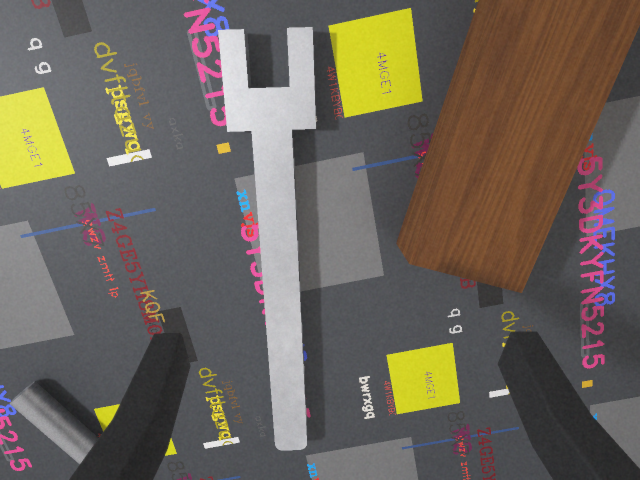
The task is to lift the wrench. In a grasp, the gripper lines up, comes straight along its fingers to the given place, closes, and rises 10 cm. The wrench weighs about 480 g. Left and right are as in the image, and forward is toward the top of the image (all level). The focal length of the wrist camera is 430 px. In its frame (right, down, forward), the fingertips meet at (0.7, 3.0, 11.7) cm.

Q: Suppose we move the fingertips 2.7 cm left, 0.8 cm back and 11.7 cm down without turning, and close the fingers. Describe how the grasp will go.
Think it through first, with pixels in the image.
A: Open fingertips: (198, 247) and (359, 247)
Their height above the table: 0.9 cm
Way in: clear.
The fingers overlap it by 0.5 cm from their tips.
Width at the pads: 1.9 cm
Once gripped, the pads press on it head-on.
Weight: about 480 g
Center of mass: (279, 247)
The pads can hold that.
Answer: It's held firmly, and lifts cleanly.

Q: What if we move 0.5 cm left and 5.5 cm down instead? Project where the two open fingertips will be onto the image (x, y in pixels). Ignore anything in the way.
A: (213, 277) and (432, 276)

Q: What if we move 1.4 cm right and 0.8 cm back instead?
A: (239, 375) and (549, 373)

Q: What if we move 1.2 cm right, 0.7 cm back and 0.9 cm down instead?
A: (239, 354) and (528, 352)

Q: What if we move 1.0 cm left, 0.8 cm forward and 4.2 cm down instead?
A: (190, 268) and (429, 267)

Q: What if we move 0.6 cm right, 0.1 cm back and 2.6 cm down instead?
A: (227, 311) and (486, 310)

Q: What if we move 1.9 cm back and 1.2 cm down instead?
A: (202, 385) and (479, 383)

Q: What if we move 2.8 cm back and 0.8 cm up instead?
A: (186, 458) and (504, 454)

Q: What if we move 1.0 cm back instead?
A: (189, 383) and (499, 381)
